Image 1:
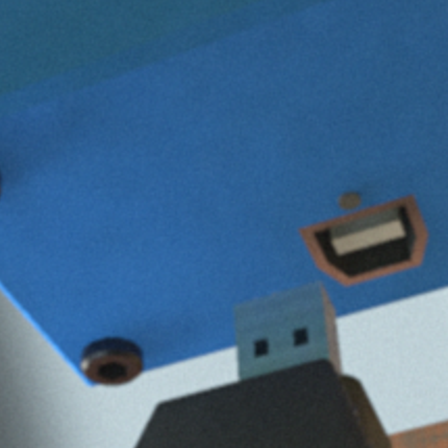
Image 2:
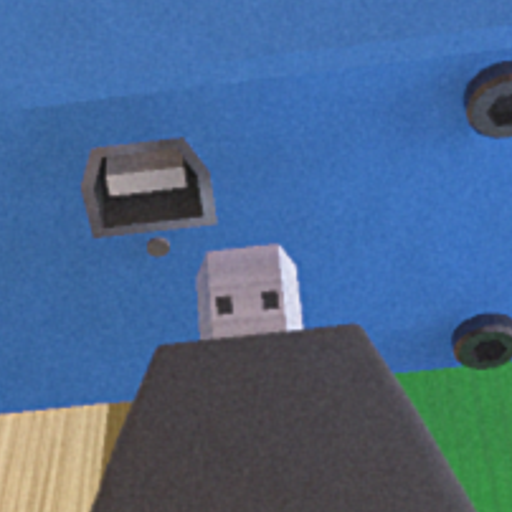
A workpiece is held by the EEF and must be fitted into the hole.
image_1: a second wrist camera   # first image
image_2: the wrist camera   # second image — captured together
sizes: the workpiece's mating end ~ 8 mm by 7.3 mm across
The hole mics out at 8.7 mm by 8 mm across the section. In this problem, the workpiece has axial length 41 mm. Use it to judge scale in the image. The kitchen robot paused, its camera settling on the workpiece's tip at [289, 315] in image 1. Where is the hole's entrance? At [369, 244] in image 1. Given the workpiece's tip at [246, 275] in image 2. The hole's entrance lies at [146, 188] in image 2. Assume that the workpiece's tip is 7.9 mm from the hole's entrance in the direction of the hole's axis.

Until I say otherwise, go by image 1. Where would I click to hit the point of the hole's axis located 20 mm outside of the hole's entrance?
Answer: [399, 429]
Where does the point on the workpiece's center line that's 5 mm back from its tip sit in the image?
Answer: [293, 360]
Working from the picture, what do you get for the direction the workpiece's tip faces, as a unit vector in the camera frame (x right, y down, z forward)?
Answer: [-0.04, -0.84, 0.54]
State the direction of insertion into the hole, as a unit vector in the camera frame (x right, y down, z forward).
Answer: [-0.06, -0.87, 0.49]
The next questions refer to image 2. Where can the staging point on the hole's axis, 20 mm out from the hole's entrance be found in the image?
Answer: [151, 376]
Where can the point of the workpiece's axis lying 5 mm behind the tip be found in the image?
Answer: [250, 324]
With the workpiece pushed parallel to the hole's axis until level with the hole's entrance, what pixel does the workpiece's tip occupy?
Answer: [240, 206]
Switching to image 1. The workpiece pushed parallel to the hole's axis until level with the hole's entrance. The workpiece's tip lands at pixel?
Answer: [281, 246]
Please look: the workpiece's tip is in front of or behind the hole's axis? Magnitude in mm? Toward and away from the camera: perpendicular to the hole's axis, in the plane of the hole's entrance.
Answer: 2 mm in front
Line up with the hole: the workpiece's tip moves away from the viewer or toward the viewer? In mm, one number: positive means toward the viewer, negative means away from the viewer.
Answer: -2
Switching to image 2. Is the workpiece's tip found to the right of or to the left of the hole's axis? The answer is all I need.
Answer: right
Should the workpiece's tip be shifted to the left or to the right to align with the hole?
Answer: left
